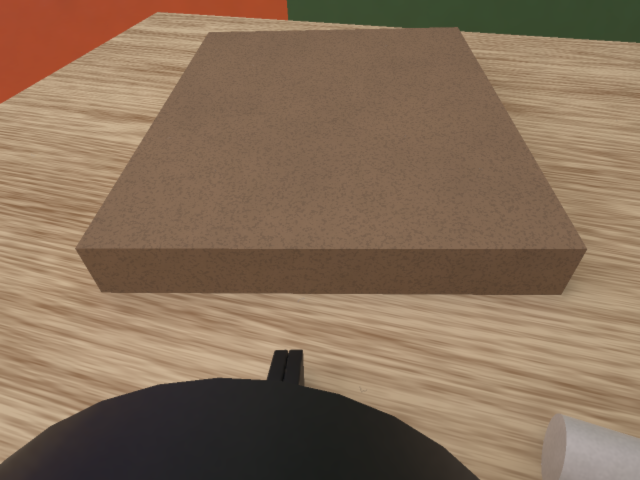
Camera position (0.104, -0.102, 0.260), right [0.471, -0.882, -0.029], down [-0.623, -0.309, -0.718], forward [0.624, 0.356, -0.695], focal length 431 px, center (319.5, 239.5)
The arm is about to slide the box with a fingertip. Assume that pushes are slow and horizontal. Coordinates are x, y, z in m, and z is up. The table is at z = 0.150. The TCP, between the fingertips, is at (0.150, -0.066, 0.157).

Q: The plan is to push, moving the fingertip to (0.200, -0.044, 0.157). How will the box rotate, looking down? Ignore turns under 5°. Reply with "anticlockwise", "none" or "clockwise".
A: none
